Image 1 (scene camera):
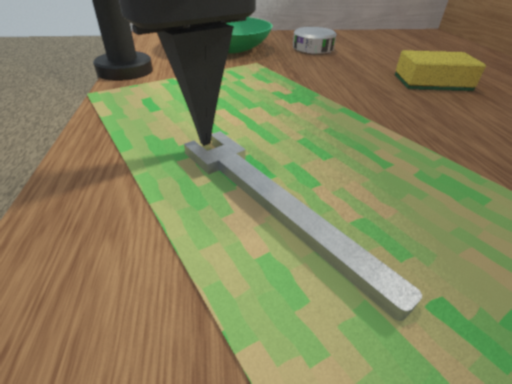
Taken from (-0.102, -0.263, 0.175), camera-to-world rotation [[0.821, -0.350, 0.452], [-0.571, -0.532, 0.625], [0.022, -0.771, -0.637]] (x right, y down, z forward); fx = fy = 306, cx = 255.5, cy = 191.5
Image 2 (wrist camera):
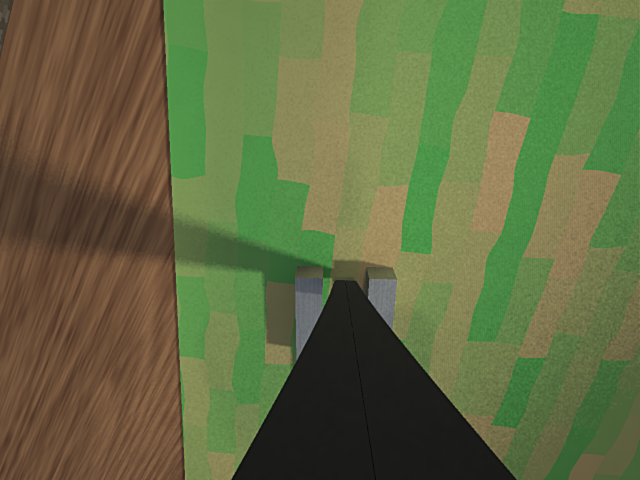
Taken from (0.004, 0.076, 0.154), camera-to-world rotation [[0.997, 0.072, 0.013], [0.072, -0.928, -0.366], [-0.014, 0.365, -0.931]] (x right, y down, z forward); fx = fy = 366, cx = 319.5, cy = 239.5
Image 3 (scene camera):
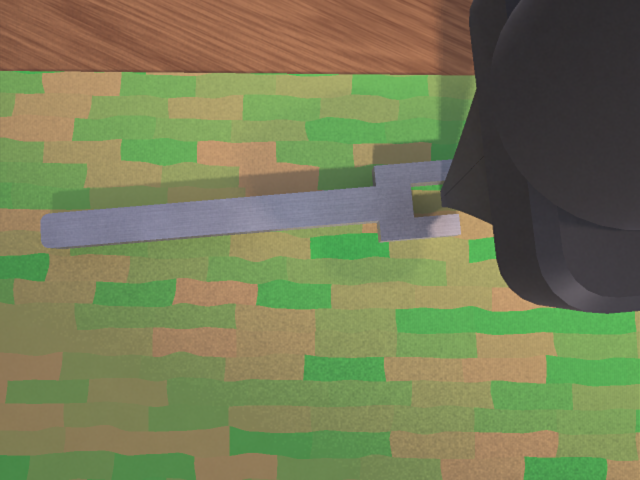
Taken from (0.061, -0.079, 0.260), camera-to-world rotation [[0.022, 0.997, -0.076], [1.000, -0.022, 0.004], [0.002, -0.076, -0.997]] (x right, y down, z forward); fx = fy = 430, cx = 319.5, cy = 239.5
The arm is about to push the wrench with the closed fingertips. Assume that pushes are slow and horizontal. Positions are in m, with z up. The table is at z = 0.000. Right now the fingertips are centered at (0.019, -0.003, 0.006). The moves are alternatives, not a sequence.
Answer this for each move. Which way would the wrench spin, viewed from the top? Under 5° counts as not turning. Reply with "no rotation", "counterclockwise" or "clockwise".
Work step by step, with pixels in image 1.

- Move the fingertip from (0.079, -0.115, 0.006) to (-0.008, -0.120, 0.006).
Center of mass: (269, 195)
Path: (322, 178) to (245, 218)
Looking along the push, its line passes 0.011 m left of the center of mass.
Pushing on the left turns it clockwise.
Answer: clockwise

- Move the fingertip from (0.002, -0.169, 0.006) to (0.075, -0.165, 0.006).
Center of mass: (269, 195)
Path: (296, 255) to (361, 212)
Looking along the push, its line passes 0.061 m right of the center of mass.
Pushing on the right turns it counterclockwise.
Answer: counterclockwise

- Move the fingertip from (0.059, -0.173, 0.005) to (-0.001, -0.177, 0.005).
Center of mass: (269, 195)
Path: (355, 226) to (299, 265)
Looking along the push, its line passes 0.068 m left of the center of mass.
Pushing on the left turns it clockwise.
Answer: clockwise
